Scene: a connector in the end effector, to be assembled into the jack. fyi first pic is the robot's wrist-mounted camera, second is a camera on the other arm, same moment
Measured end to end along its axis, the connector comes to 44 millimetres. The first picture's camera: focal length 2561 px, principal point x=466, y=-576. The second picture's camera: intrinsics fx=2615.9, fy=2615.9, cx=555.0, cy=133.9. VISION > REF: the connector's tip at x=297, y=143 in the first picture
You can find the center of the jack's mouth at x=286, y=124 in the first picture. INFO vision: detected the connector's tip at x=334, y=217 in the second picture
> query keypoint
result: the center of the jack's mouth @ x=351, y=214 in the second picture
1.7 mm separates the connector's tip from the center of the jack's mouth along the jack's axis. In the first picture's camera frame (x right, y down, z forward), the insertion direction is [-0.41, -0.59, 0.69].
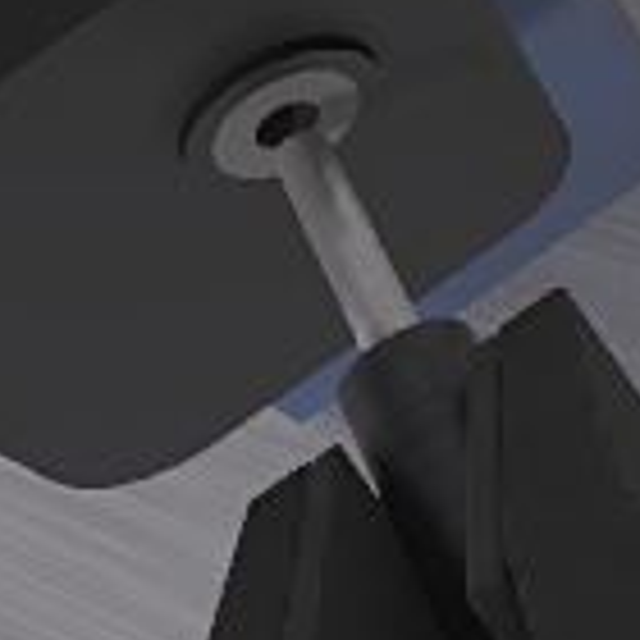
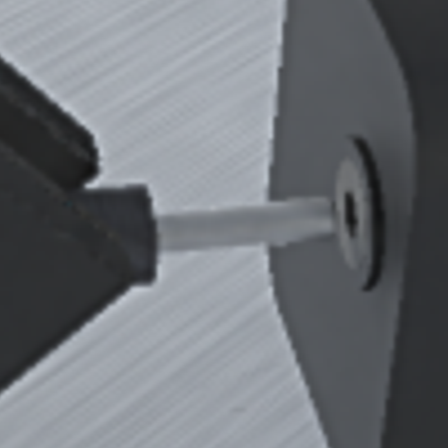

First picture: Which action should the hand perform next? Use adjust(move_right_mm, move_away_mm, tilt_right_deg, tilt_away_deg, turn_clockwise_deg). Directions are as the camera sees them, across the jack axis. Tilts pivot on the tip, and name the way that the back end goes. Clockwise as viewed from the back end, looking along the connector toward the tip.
adjust(-0.1, -0.1, 0, 0, 0)
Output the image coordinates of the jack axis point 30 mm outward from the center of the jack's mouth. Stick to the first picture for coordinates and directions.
x=470, y=514
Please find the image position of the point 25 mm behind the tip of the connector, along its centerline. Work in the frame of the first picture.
x=452, y=465
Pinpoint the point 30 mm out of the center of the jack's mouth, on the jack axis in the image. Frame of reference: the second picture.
x=35, y=240
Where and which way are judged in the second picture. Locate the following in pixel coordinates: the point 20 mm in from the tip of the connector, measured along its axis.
x=126, y=236
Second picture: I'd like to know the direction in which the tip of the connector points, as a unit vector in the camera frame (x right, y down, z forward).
[0.94, -0.08, 0.33]
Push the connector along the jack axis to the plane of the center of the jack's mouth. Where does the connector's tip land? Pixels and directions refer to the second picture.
x=351, y=215
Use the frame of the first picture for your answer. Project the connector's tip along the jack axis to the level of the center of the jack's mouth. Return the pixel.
x=288, y=124
